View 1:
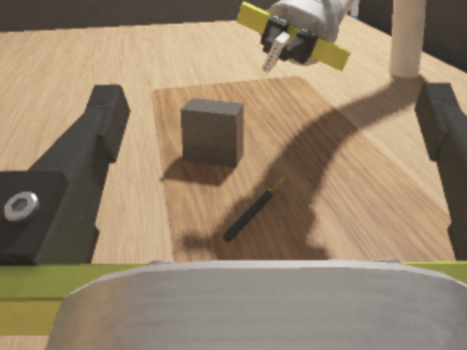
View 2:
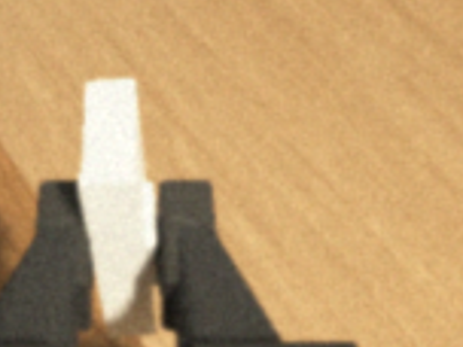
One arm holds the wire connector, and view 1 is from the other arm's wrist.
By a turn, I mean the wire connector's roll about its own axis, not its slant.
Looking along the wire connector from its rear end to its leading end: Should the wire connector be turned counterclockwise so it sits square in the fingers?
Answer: no

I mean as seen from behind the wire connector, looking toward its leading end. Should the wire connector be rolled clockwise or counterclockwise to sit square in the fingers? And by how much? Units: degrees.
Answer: clockwise, 5.1°

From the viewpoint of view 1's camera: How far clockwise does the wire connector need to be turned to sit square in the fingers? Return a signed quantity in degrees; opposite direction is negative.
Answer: -5.1

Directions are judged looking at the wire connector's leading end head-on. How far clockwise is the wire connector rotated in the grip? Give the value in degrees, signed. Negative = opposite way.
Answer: 5.1
